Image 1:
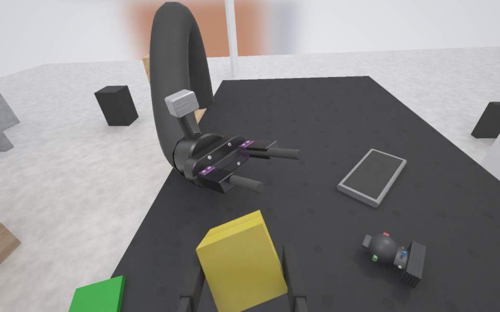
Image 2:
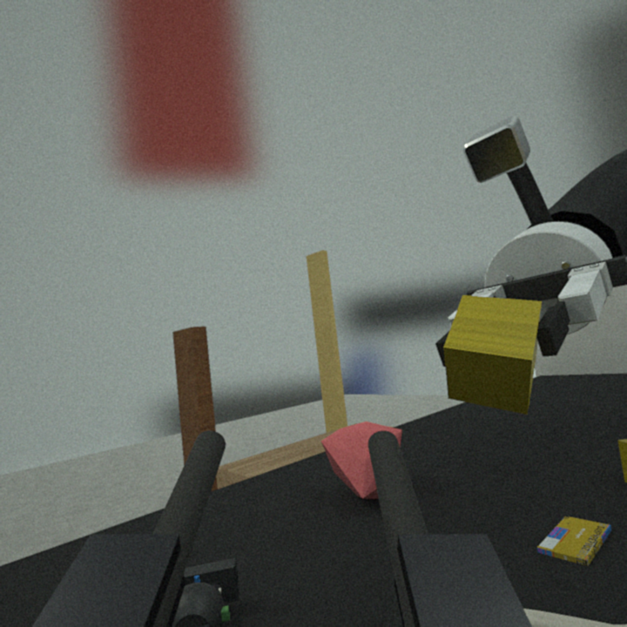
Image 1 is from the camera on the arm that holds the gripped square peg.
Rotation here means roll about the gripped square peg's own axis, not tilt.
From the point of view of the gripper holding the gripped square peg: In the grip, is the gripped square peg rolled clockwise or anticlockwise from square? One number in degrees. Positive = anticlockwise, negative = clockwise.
+21

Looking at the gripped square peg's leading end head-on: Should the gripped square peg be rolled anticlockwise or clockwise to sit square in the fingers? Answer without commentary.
anticlockwise

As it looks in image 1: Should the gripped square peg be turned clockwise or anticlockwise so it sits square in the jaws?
clockwise

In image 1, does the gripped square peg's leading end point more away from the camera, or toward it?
away
